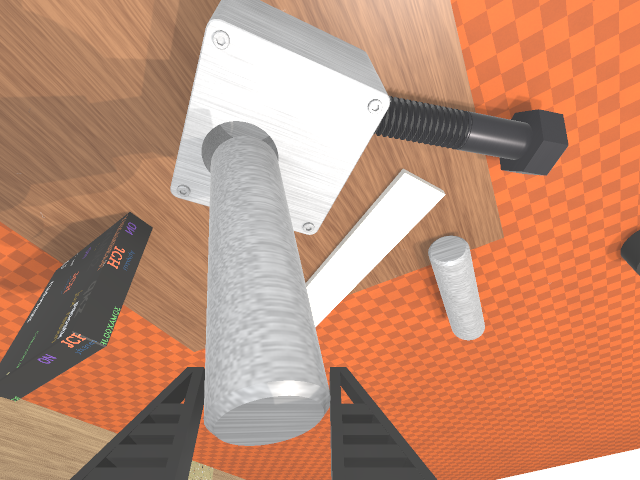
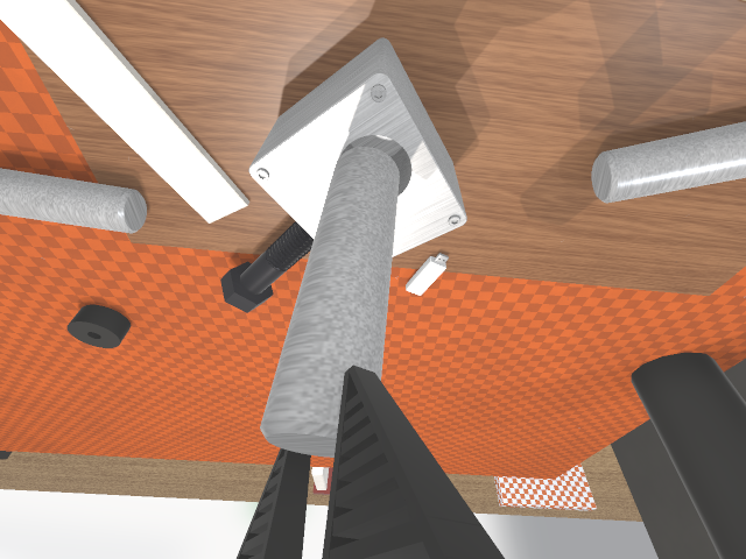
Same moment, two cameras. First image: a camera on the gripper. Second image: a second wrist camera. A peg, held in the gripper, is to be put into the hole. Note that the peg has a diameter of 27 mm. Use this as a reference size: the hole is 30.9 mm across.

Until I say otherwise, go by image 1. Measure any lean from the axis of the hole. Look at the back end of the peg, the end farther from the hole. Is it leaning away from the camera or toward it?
Toward it

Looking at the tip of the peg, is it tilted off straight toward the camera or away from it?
Away

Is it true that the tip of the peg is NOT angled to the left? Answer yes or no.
no

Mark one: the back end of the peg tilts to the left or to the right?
right

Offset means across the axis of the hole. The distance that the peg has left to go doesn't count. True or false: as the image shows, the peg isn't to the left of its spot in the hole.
True

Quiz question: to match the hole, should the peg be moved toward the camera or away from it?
Toward it
